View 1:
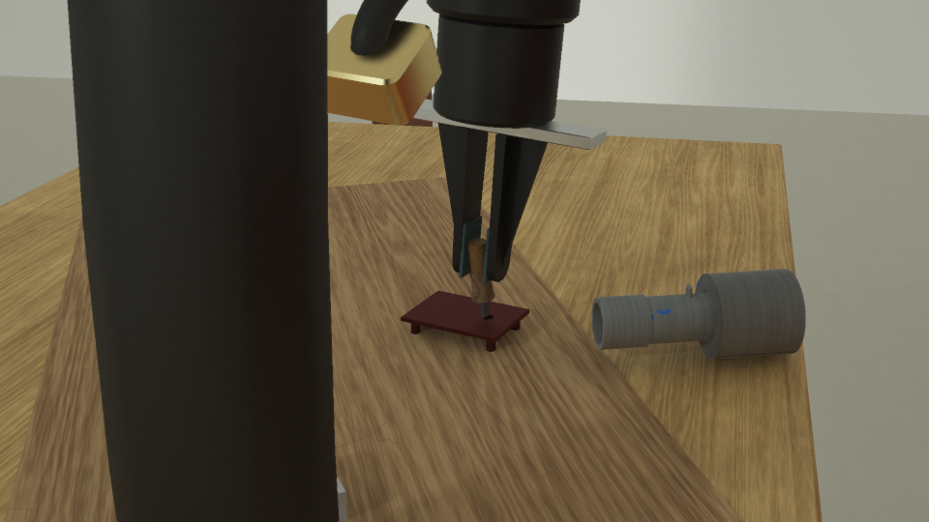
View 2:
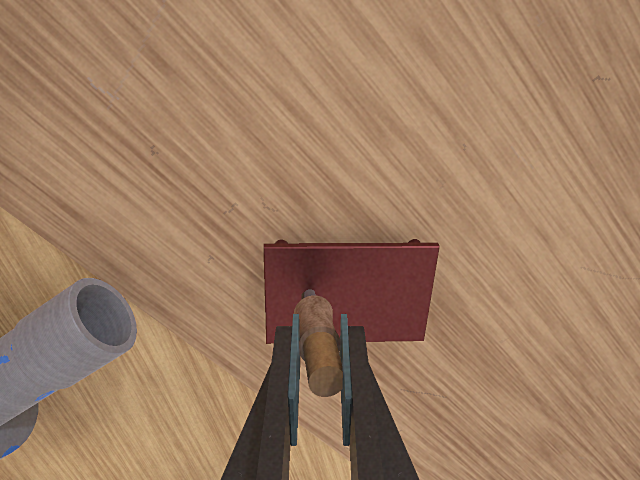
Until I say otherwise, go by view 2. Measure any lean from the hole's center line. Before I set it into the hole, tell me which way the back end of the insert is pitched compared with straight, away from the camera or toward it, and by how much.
Toward the camera by 5°
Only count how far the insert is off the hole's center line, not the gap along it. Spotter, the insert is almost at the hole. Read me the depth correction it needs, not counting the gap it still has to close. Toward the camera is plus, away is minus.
-3 mm
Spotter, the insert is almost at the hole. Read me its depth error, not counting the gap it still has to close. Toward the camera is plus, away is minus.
+3 mm
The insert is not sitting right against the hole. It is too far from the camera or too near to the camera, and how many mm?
Too near to the camera, by 3 mm.
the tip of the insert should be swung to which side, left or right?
right
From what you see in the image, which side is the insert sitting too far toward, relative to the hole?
The right
